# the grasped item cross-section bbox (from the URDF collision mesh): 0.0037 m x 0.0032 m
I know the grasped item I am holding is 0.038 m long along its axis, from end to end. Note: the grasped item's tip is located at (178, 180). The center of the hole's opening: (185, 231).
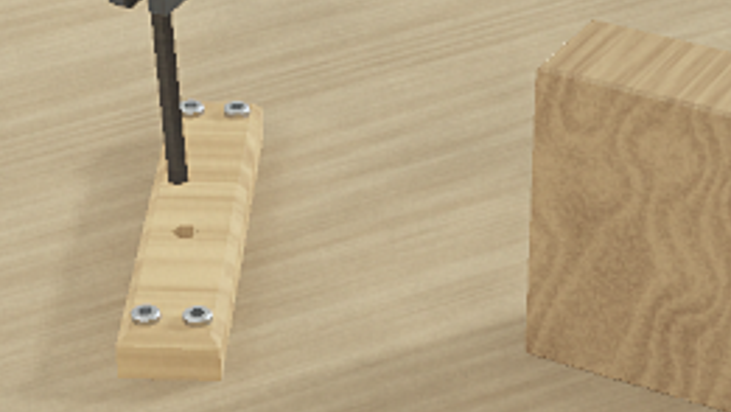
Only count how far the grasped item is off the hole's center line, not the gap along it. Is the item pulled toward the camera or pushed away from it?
pulled

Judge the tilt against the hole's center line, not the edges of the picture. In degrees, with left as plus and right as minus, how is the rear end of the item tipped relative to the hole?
+3.2°

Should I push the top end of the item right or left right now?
Right

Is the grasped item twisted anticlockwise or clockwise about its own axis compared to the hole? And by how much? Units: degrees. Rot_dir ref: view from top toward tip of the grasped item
Can't tell exactly from this view: probably between 44.0° clockwise and 12.0° anticlockwise. I'd look again from closer, or from another side.

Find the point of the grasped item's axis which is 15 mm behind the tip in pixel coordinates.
(169, 96)

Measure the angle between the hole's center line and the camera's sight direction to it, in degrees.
59.8°

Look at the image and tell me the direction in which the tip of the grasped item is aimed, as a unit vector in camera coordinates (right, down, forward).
[0.07, 0.84, 0.55]

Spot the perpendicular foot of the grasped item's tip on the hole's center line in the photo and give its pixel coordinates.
(183, 172)

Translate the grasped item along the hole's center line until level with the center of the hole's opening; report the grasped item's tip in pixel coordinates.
(180, 240)

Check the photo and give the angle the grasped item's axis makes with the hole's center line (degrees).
3.3°

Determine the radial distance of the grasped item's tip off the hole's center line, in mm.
2.8 mm
